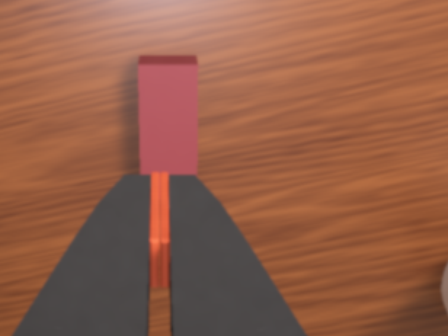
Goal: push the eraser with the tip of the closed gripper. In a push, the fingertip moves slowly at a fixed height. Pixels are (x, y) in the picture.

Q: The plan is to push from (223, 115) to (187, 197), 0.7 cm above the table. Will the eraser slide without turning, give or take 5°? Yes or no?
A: No
